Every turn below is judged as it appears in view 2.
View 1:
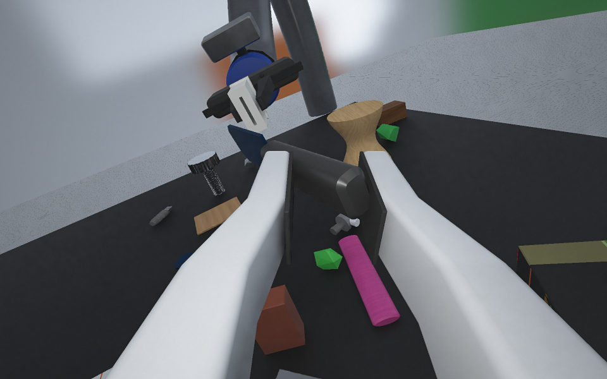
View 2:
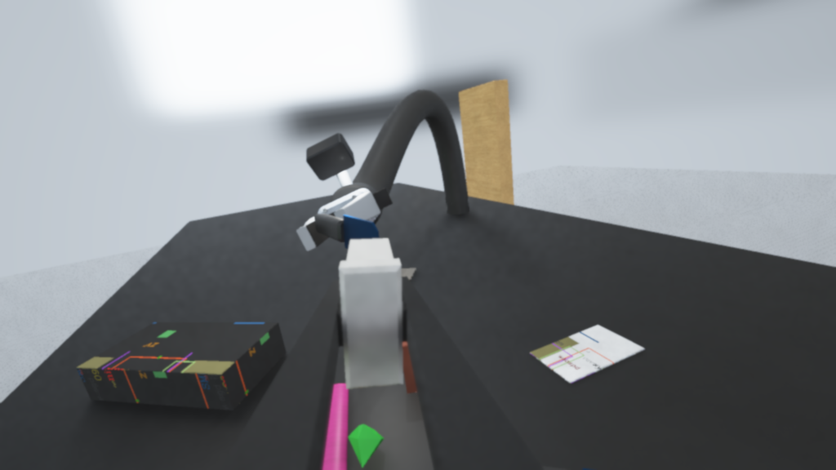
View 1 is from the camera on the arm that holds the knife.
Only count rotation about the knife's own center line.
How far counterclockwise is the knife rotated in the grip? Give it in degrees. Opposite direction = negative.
-28
